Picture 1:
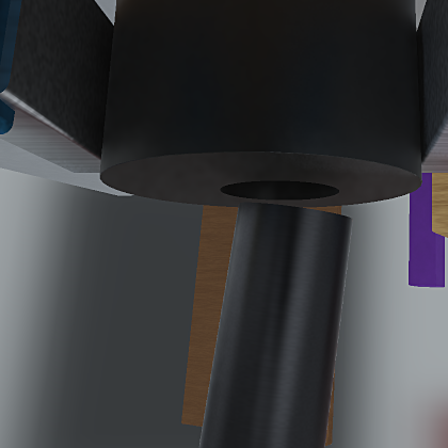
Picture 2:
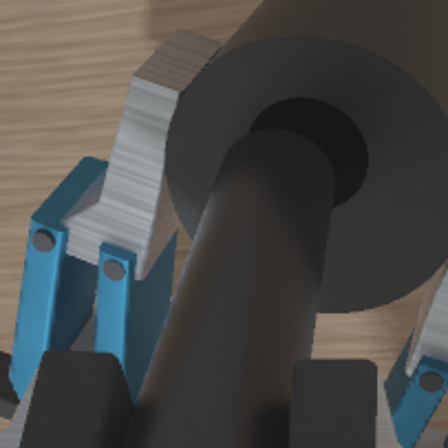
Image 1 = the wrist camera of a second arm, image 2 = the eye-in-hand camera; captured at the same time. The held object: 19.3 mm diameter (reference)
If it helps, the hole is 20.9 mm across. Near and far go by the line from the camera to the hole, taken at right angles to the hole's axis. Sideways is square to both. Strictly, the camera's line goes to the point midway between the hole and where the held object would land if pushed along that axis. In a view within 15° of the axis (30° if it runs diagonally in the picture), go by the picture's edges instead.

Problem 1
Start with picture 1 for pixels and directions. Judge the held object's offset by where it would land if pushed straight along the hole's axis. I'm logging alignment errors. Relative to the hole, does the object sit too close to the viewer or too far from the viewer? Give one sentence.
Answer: It sits too close to the viewer.
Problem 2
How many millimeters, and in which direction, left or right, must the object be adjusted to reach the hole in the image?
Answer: 2.8 mm, left
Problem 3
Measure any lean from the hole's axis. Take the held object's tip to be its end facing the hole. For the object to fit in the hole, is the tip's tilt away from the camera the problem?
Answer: No
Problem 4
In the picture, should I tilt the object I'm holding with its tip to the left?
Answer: Yes
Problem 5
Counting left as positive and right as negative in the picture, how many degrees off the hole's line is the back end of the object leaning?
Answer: 7°
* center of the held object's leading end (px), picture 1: (296, 211)
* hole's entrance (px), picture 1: (280, 191)
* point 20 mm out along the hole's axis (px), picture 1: (277, 309)
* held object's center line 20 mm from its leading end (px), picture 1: (278, 335)
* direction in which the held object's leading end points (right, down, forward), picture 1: [0.13, -0.97, 0.22]
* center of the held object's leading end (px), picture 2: (276, 181)
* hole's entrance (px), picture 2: (306, 155)
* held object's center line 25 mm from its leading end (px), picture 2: (257, 260)
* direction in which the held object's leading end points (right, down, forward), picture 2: [0.02, -0.35, 0.94]
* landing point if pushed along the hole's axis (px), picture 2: (283, 170)
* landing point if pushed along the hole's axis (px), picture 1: (296, 187)
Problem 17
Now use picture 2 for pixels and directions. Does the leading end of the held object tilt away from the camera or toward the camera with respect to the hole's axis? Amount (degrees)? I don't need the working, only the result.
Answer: 4° away
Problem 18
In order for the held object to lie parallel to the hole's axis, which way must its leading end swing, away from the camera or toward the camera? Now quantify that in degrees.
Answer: 4° toward
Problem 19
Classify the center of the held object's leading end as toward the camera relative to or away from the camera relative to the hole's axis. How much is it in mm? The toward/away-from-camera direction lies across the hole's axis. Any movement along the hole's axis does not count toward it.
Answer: 4.7 mm away
